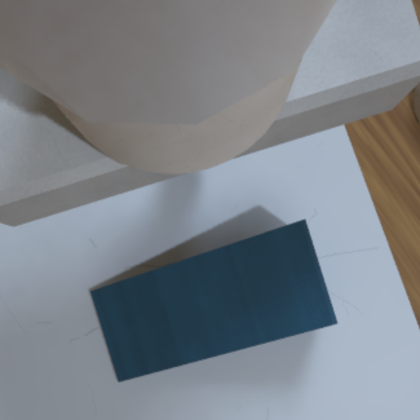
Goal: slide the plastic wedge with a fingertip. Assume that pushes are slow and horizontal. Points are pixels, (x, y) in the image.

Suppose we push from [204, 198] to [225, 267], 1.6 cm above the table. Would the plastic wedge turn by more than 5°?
No
